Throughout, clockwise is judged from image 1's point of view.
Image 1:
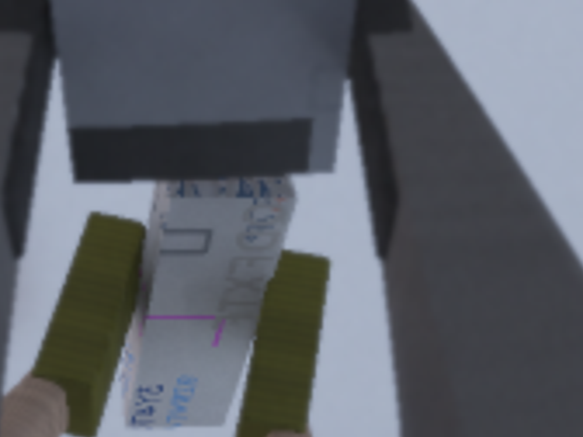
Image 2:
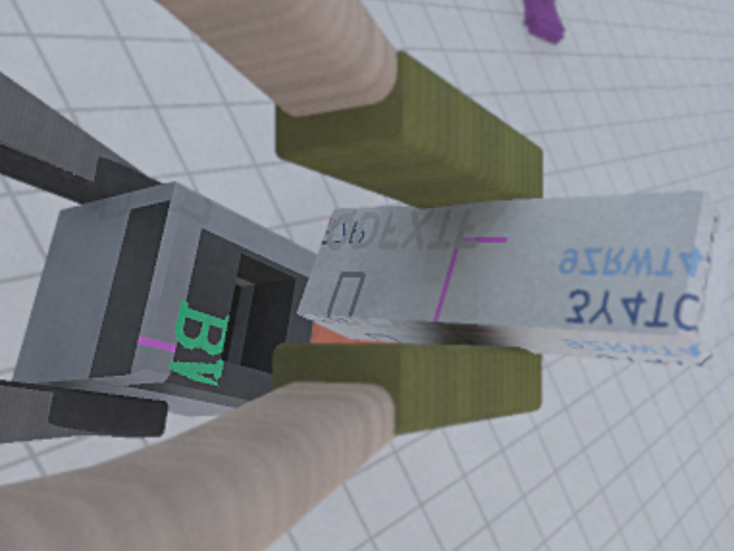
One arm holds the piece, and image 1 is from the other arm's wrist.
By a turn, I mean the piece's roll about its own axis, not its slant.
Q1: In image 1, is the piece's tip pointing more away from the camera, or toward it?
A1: Toward
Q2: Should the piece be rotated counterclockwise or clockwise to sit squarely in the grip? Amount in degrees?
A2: Clockwise, 18.6 deg
